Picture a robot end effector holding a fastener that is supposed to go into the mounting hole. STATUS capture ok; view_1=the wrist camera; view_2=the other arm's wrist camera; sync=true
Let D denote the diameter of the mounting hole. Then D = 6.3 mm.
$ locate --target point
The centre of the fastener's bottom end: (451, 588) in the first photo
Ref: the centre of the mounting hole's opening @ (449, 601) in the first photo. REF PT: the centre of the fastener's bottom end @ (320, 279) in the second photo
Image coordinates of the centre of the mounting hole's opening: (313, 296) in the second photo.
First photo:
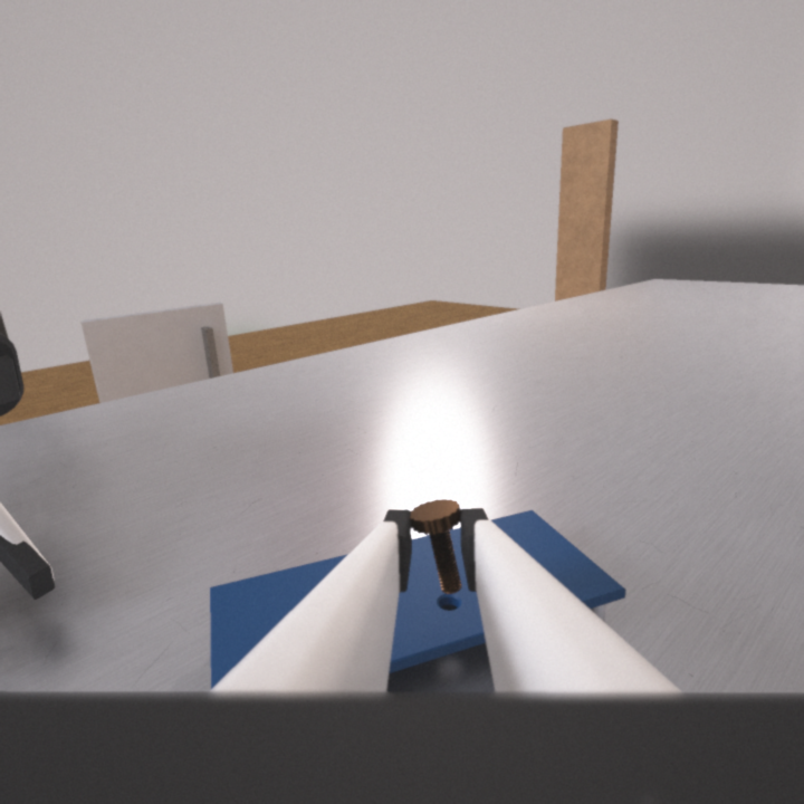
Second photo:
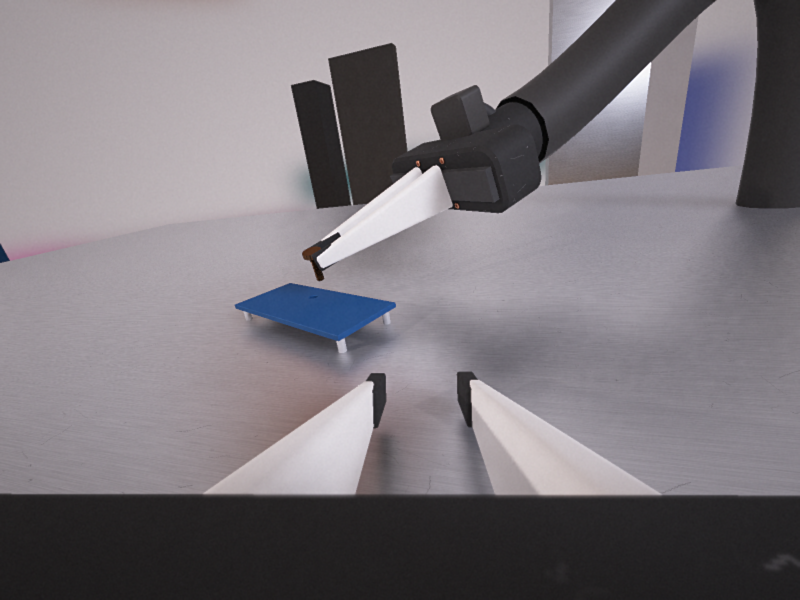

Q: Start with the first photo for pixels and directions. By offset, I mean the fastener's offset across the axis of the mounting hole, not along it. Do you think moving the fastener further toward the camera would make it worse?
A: Yes

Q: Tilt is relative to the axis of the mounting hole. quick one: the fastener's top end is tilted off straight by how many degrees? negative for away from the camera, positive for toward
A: -7°

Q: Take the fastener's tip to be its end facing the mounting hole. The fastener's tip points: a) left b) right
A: b

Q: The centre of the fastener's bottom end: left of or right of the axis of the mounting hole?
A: Right
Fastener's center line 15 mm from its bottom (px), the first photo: (440, 539)
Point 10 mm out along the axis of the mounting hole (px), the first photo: (448, 574)
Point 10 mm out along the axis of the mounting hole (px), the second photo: (310, 284)
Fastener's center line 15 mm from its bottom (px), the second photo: (315, 262)
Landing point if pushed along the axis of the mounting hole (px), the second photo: (323, 293)
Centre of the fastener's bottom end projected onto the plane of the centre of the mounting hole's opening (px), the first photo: (452, 621)

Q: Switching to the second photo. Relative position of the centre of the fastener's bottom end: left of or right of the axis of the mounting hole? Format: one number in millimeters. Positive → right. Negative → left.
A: 8.2
